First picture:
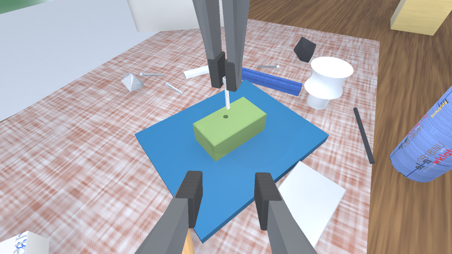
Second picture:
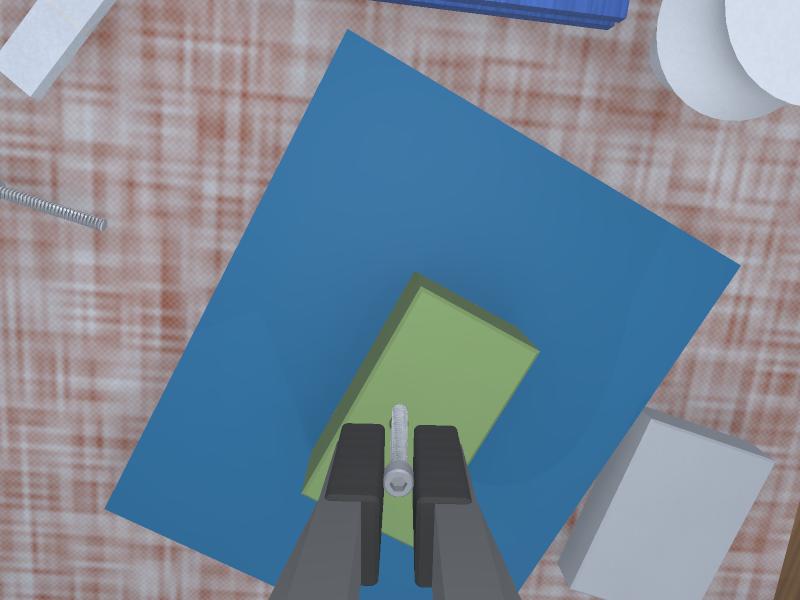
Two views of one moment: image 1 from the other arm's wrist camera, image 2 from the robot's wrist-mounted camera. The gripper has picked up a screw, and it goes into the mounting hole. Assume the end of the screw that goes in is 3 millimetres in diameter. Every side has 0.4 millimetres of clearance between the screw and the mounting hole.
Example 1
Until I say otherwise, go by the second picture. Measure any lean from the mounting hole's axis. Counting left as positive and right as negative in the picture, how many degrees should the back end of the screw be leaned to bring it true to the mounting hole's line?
-3°
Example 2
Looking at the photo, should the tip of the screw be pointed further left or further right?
It should be pointed further left.
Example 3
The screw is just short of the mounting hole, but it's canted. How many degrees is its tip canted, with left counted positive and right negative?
-3°
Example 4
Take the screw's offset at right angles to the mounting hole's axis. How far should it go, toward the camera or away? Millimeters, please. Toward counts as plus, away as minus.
-5.0 mm
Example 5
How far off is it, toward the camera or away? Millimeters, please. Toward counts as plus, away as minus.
+5.0 mm
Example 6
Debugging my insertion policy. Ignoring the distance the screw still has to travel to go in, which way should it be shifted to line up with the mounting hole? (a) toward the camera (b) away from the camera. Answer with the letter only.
b
